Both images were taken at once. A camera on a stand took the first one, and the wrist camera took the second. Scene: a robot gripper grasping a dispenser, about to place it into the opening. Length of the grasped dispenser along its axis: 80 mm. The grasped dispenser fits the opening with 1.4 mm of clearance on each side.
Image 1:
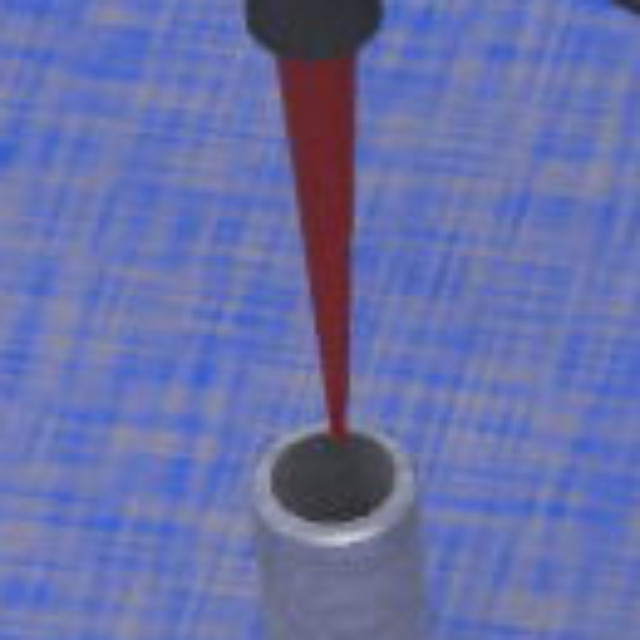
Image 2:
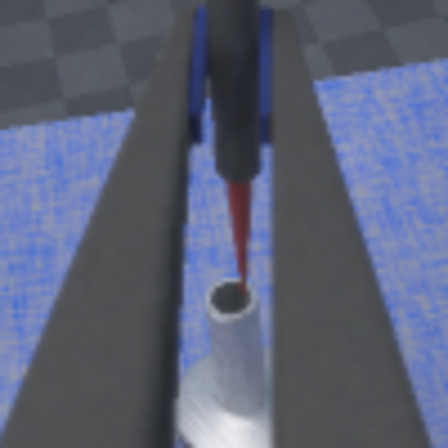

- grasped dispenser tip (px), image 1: [339, 435]
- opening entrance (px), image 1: [333, 477]
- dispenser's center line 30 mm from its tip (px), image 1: [318, 89]
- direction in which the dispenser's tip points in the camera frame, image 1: [-0.03, 0.70, 0.71]
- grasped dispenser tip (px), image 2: [243, 291]
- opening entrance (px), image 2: [231, 298]
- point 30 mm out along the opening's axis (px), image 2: [218, 196]
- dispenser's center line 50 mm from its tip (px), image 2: [236, 107]
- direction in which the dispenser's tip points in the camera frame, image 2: [-0.02, 0.79, 0.62]
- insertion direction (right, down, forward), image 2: [0.02, 0.78, 0.62]
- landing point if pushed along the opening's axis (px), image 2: [244, 294]
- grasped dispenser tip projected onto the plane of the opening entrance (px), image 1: [340, 446]
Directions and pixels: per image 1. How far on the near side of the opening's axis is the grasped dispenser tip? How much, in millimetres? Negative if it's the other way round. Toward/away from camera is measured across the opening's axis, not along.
-2.6
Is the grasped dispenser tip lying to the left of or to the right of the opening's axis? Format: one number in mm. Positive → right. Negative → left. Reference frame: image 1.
0.6
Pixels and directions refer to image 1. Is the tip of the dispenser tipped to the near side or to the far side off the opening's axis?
near side
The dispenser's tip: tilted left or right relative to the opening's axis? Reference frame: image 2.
left
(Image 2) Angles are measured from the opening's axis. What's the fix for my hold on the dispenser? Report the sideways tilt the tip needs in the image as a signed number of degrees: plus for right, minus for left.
2°
